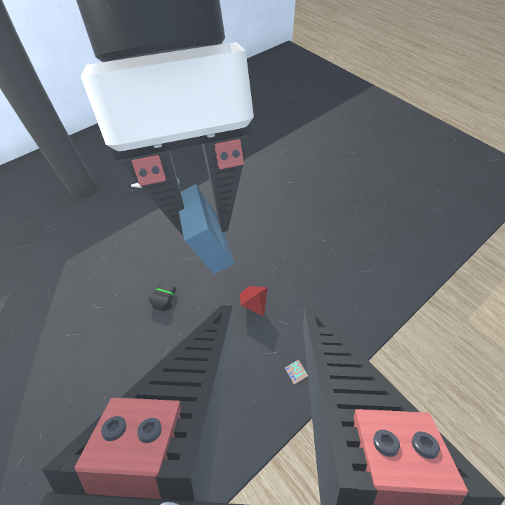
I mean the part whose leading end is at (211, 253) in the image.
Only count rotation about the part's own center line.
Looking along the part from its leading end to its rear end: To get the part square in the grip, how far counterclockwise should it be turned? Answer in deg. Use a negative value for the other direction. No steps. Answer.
-18
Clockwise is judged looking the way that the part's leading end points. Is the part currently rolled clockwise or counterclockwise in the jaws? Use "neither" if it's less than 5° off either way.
clockwise
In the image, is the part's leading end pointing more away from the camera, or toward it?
toward
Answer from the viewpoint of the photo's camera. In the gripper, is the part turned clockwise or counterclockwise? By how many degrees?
18° counterclockwise
